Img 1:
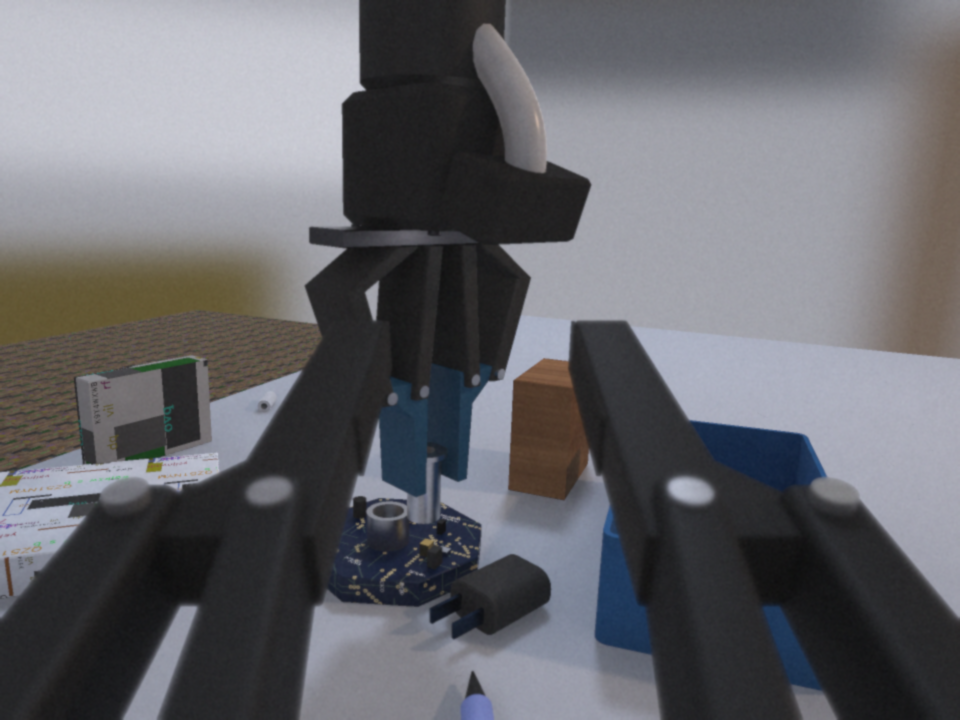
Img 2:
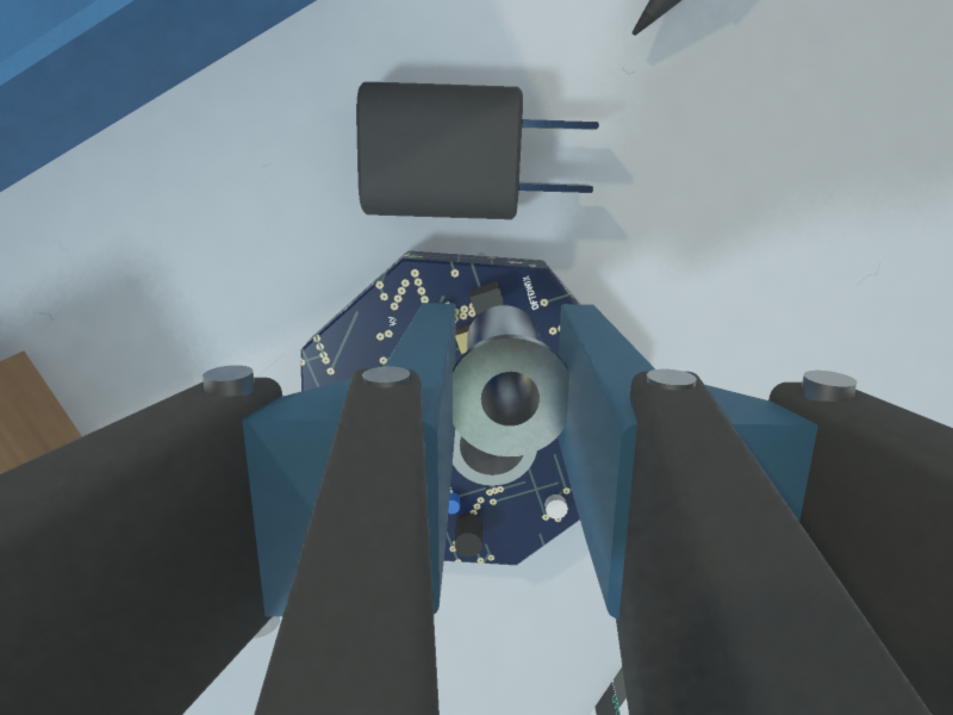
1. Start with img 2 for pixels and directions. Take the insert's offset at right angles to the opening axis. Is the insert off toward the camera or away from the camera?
toward the camera
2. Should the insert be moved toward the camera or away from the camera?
away from the camera
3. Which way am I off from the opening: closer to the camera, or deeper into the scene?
Closer to the camera.
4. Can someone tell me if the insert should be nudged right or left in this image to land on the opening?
It should be nudged left.
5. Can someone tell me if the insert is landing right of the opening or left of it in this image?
It's landing right of it.
